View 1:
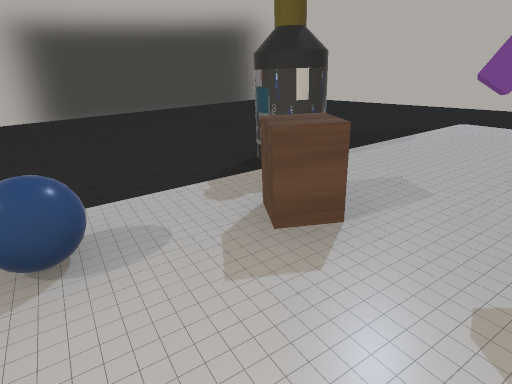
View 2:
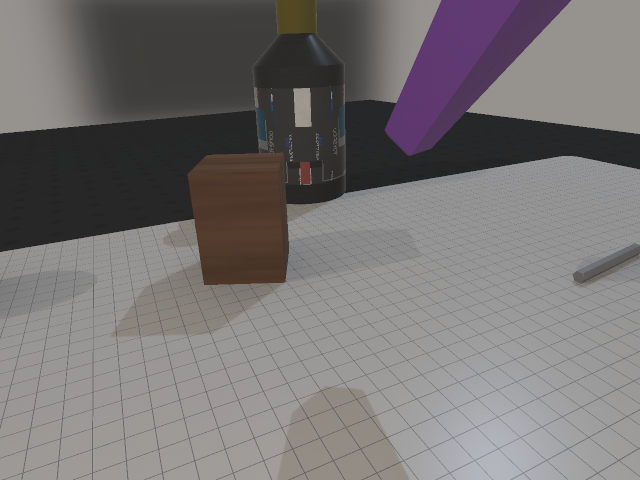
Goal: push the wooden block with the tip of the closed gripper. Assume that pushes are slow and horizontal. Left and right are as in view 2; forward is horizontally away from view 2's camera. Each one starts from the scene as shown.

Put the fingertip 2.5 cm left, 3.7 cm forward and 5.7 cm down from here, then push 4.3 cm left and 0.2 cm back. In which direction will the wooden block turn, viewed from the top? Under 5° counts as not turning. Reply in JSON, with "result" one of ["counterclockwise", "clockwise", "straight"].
{"result": "clockwise"}

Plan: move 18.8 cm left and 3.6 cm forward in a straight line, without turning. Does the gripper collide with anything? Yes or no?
No

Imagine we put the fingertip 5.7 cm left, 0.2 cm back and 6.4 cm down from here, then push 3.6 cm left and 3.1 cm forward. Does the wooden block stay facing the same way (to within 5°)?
No.
